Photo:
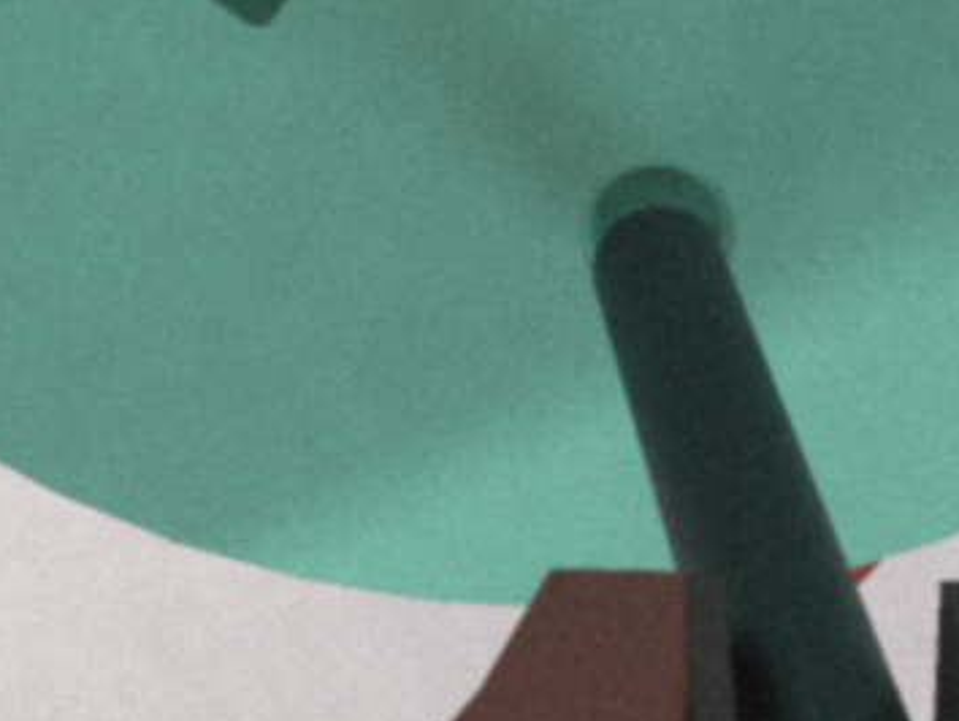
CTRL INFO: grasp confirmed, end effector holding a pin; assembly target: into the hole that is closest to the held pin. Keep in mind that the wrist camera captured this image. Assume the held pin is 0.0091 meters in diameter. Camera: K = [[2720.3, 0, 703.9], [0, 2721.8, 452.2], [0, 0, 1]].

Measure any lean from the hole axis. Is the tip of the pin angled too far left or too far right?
Too far left
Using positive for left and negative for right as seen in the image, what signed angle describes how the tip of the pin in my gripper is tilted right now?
8.6°
